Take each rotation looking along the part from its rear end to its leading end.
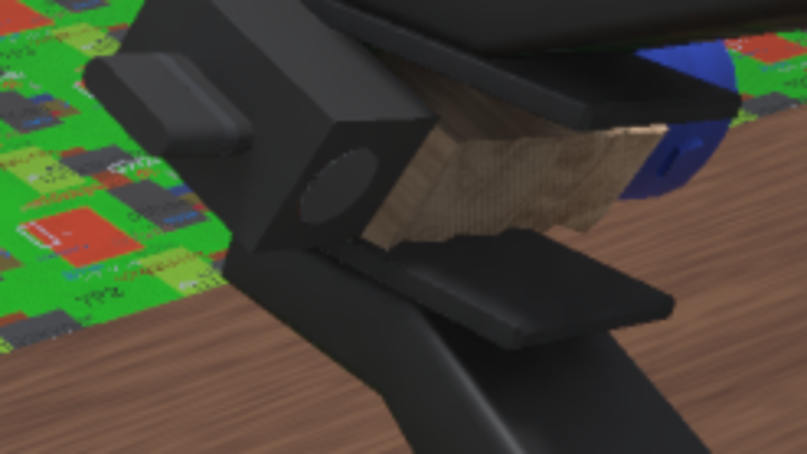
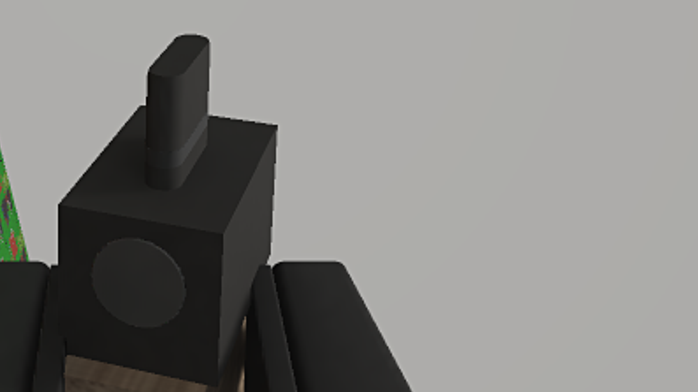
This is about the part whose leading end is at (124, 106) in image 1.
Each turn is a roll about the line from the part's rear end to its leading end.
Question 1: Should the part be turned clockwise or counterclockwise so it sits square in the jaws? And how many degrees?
clockwise, 18°

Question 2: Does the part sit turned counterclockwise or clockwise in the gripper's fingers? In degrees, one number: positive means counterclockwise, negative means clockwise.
18

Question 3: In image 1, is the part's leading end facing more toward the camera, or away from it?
toward
